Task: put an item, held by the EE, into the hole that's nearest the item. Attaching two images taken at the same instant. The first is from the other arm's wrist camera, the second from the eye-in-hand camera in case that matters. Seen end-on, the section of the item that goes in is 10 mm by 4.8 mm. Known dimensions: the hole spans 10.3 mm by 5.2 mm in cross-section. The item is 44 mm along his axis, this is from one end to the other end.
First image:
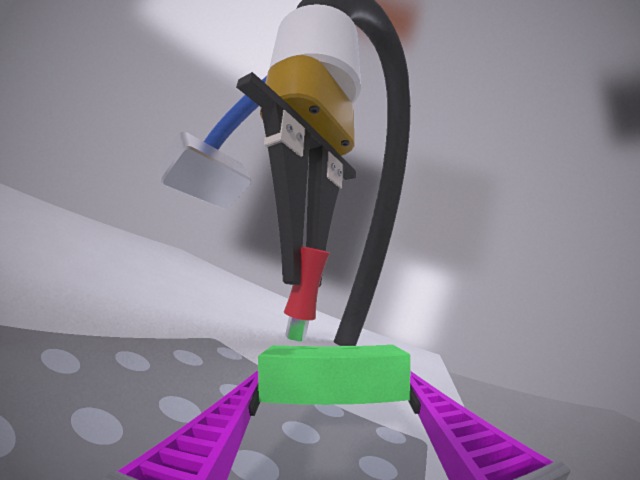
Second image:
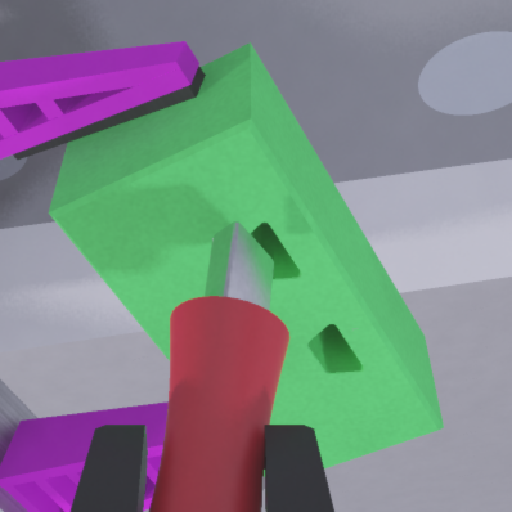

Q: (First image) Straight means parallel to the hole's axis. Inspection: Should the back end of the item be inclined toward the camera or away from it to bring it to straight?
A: The back end should be inclined 14° away from the camera.

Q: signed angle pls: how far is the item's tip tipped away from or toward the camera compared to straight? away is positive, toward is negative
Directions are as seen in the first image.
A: +14°

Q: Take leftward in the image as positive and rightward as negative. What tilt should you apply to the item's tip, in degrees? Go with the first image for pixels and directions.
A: -11°

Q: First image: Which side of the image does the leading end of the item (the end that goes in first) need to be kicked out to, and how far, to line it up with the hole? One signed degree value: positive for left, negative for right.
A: -11°

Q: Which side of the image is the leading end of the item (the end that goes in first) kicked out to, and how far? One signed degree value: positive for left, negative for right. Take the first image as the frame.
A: 11°

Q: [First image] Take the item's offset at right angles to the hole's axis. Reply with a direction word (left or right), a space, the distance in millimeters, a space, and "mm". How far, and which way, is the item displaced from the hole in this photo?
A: left 6.5 mm

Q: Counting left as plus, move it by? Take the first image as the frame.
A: -6.5 mm

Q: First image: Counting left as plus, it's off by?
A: 6.5 mm
